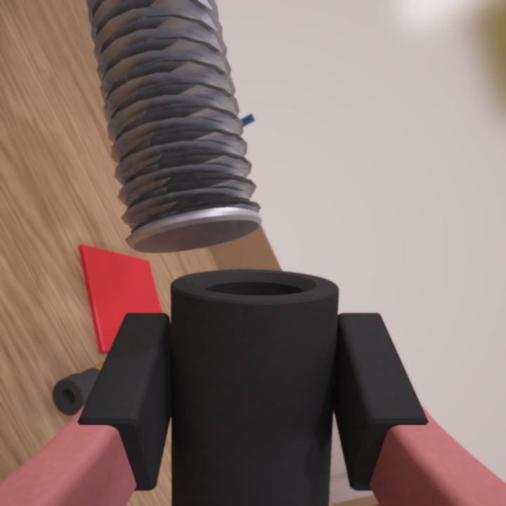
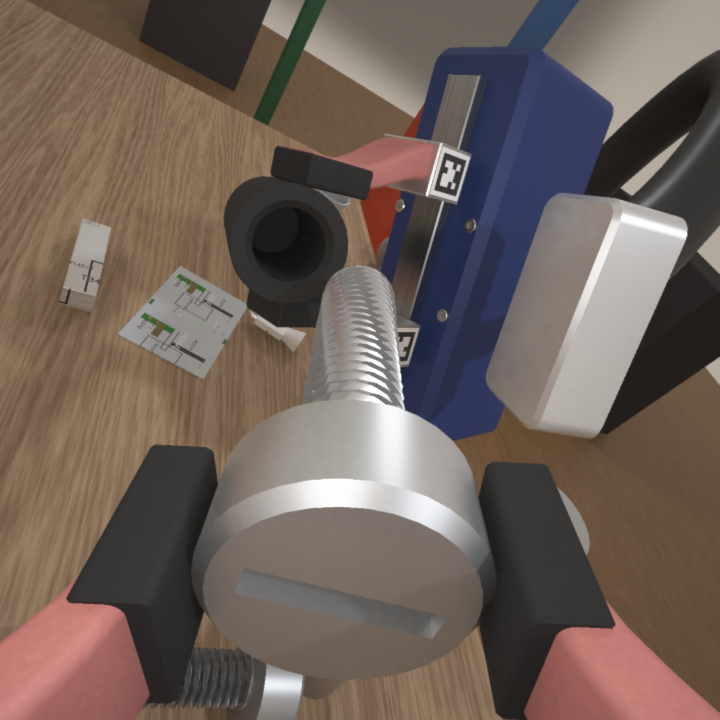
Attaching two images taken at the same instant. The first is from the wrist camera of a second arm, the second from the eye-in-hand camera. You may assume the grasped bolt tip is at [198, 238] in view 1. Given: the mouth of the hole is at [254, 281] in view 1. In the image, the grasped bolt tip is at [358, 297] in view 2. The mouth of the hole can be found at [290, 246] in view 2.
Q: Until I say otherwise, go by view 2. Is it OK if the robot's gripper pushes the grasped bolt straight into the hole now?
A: No. Tilt the grasped bolt's tail end 16° right and 9° up in the image, pivoting on its tip. Shift the grasped bolt 16.9 mm left and 13.1 mm up in the image. Then guide it straight in.

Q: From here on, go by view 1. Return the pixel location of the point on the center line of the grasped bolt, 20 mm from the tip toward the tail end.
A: [173, 111]

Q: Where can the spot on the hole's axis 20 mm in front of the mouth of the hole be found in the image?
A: [256, 181]

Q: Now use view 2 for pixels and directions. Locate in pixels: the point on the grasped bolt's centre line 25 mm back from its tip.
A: [356, 340]

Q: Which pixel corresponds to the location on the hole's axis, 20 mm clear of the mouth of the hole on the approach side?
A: [301, 259]

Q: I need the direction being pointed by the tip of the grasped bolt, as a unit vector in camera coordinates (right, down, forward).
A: [0.02, -0.51, 0.86]

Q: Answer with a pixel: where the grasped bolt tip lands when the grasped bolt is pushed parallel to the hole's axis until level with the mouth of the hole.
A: [349, 288]

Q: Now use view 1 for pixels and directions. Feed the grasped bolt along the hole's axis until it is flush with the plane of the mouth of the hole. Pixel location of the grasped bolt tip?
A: [197, 305]

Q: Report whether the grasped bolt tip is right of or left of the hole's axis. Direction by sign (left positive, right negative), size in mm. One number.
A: 9.6
